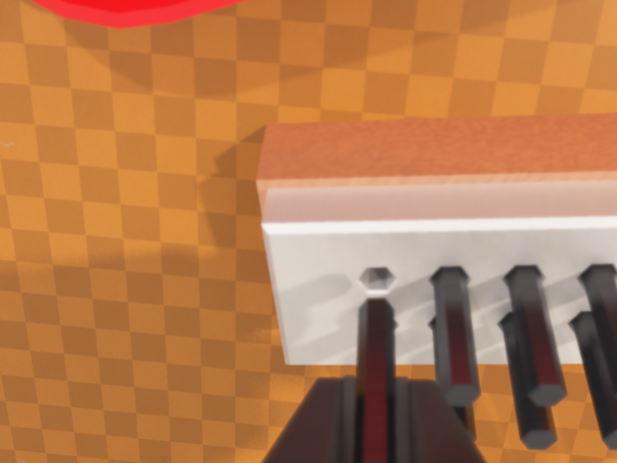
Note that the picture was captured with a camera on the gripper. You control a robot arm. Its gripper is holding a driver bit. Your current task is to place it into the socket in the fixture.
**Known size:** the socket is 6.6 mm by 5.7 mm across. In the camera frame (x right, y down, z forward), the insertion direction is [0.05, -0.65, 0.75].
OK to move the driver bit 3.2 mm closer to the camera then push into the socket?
Not yet. That move goes the wrong way. Swing the driver bit's rear end 4° farther from the camera, pivoting on its leading end. Twist it 2° counterclockwise, as seen from its rear end. Shift the driver bit 3.2 mm farther from the camera. Then slide it straight in.
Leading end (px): (376, 307)
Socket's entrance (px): (377, 280)
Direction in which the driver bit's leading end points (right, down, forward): [0.05, -0.60, 0.80]
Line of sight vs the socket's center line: 45°
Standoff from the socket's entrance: 9.5 mm
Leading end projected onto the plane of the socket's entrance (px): (376, 267)
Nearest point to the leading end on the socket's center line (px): (376, 321)
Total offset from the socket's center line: 3.2 mm
